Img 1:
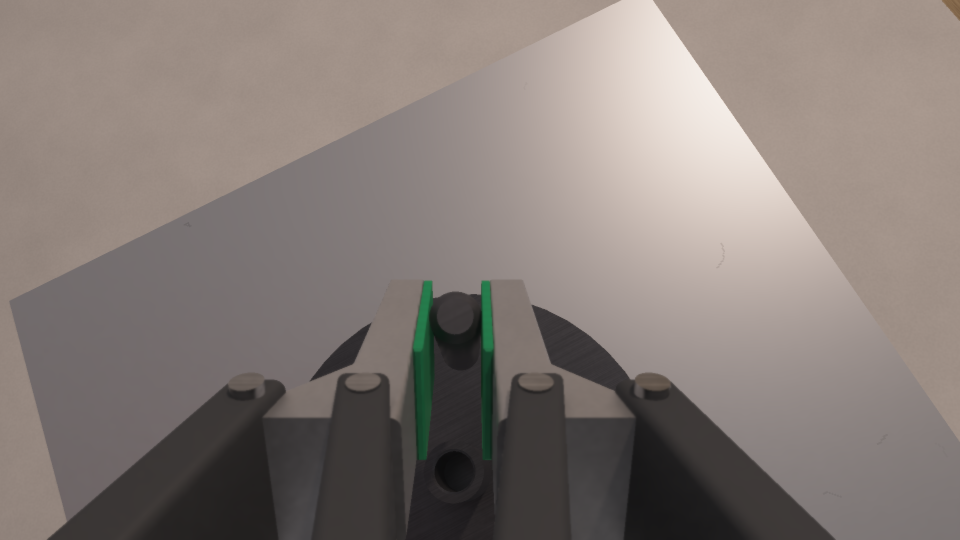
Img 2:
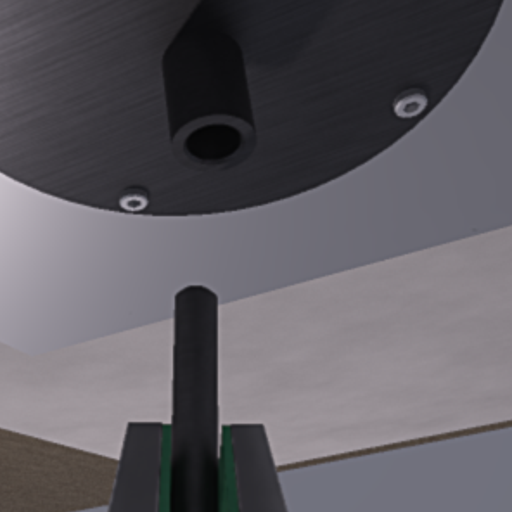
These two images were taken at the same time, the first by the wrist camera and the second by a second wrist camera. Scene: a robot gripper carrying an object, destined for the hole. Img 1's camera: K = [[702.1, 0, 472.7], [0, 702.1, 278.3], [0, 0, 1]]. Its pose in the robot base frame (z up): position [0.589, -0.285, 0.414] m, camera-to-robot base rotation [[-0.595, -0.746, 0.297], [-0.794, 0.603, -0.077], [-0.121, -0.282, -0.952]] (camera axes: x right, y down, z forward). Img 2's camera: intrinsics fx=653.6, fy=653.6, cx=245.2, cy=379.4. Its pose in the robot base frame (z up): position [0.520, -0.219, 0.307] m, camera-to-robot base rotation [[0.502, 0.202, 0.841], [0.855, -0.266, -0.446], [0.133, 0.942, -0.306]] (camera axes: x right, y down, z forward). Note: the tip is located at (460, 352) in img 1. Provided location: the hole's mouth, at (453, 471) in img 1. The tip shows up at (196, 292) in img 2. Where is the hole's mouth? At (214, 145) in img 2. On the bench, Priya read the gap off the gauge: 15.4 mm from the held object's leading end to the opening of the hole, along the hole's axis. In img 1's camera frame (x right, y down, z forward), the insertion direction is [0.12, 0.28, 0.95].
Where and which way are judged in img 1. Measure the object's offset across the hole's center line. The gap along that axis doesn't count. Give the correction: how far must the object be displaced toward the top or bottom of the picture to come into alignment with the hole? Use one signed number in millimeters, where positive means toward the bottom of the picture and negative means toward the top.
+27.8 mm
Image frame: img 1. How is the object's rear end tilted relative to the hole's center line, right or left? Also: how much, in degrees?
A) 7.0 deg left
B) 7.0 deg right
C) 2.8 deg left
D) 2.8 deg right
B
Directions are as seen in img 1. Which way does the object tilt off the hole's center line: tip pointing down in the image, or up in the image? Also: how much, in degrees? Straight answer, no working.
up, 4.0 deg
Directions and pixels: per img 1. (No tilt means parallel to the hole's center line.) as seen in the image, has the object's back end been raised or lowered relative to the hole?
it's been lowered.
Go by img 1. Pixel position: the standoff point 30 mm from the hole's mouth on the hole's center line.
(432, 468)
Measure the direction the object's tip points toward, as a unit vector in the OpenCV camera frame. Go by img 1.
[0.00, 0.22, 0.98]
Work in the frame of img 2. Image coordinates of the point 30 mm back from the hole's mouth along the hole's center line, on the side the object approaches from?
(235, 295)
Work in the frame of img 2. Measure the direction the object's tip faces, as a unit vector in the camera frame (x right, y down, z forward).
[-0.02, -0.92, 0.39]
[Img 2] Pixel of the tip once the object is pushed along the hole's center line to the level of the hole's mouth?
(188, 229)
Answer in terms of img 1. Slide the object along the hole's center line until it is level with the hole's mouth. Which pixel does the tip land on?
(468, 362)
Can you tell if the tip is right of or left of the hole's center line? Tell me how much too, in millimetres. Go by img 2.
left, 7.2 mm
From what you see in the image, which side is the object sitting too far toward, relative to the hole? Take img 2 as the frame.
The left
